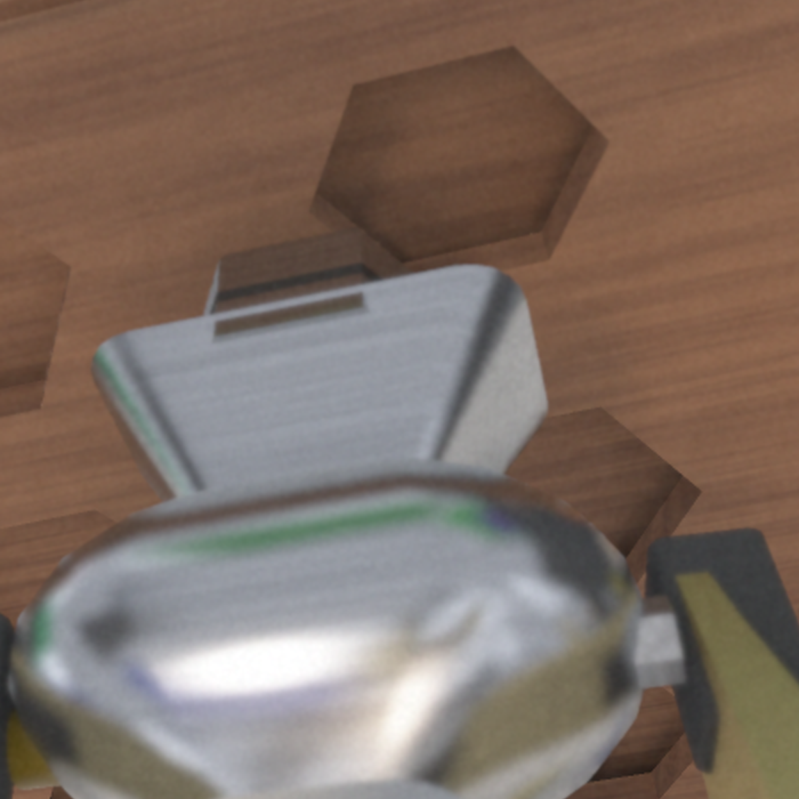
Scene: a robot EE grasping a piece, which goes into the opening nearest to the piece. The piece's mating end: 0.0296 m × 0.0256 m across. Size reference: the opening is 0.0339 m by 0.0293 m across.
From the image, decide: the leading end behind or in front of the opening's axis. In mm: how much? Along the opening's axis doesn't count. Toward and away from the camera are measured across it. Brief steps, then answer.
Leading end at [320, 326], opening at [456, 177]
Gap along the axis ≈ 12.4 mm
Pushed straight in, it lands at [314, 255]
Its miss has a component of 54.2 px away from the viewer
Scale that way ≈ 7.06 px/mm
Offset = 54.2 / 7.06 = 7.7 mm
Final answer: behind, 7.7 mm

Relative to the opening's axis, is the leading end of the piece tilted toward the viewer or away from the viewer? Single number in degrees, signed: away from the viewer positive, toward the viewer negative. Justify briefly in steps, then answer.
Leading end at [320, 326]
50 mm back along its center line: [324, 741]
If it were straight, that would be at [356, 737]
The difference has a component of 0.8 px away from the viewer
At about 6.94 px/mm, that's 0.8 / 6.94 = 0.1 mm
Its back end leans asin(0.1 / 50) = 0° that way
Final answer: 0
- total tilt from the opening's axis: 3°
